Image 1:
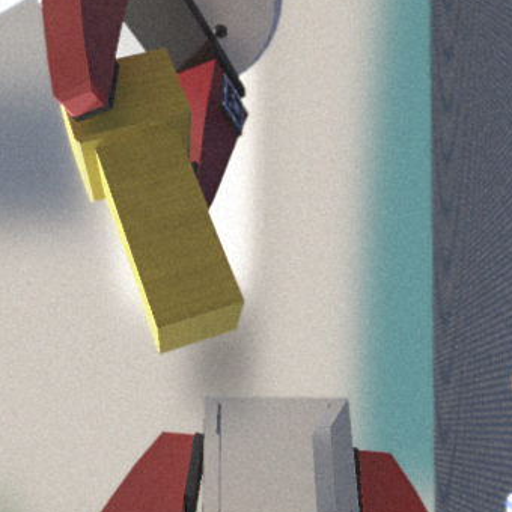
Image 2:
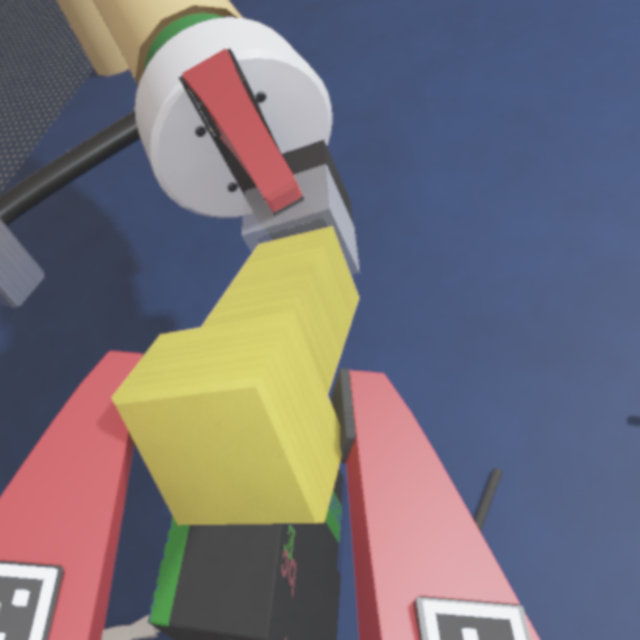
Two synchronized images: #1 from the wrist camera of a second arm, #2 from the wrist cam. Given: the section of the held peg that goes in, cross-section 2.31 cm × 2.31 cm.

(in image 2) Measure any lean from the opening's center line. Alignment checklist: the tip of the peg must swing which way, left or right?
left

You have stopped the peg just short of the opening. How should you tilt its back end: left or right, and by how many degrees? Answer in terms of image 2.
Right, 14°

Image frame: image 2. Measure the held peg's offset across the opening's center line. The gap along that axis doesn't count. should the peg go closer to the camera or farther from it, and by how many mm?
farther from the camera, 19 mm

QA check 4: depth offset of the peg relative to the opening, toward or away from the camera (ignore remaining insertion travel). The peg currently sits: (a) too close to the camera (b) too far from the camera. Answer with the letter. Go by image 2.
a

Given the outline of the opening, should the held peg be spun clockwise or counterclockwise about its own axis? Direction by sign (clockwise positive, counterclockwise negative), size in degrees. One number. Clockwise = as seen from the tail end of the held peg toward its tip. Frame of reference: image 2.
+1

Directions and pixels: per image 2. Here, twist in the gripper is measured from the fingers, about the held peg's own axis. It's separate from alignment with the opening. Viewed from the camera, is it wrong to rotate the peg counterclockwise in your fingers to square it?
Yes

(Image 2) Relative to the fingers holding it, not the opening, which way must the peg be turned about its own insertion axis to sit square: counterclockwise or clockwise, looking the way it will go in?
Clockwise

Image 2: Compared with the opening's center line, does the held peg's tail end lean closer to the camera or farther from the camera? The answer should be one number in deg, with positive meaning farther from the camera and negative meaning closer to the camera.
-17

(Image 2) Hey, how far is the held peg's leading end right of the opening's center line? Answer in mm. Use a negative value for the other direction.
+2
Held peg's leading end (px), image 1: (200, 329)
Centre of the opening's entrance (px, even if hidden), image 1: (270, 418)
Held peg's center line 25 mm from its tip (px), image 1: (170, 248)
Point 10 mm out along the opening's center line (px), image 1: (268, 379)
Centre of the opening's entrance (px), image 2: (301, 254)
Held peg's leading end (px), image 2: (308, 270)
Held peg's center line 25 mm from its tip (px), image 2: (286, 314)
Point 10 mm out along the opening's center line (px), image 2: (302, 274)
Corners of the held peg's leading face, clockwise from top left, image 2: (258, 244), (332, 226), (358, 297), (286, 311)
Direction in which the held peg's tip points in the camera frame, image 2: [0.35, -0.41, 0.84]
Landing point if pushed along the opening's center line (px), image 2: (305, 211)
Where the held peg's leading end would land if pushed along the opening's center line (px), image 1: (198, 428)
